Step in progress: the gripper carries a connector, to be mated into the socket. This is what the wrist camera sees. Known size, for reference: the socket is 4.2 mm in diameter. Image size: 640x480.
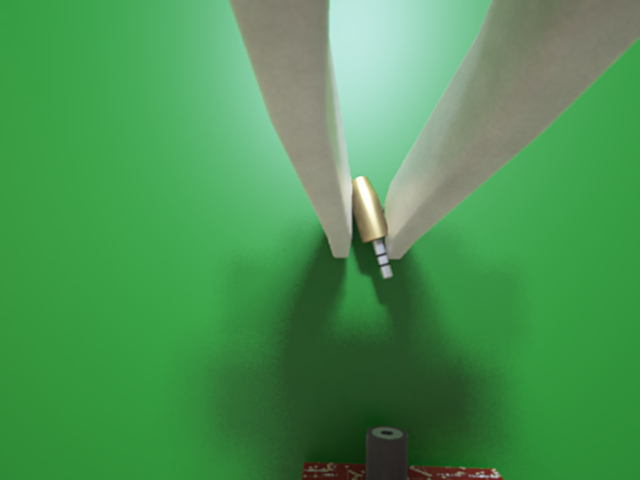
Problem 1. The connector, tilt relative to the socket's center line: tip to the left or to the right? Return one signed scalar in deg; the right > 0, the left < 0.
+18
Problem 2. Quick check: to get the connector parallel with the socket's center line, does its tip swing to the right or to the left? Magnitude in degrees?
18° left
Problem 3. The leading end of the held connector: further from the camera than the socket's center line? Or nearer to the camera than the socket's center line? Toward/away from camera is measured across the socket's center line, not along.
Further
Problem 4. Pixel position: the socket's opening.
(387, 433)
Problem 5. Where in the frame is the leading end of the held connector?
(388, 278)
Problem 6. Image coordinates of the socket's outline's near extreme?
(387, 435)
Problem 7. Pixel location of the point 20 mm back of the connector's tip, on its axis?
(371, 222)
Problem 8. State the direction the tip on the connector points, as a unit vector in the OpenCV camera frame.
[0.28, 0.96, -0.08]
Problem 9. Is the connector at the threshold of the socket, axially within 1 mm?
No
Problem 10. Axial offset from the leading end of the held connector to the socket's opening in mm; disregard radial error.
50.1 mm
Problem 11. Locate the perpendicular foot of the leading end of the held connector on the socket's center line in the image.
(389, 278)
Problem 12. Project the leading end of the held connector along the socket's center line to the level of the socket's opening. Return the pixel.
(386, 429)
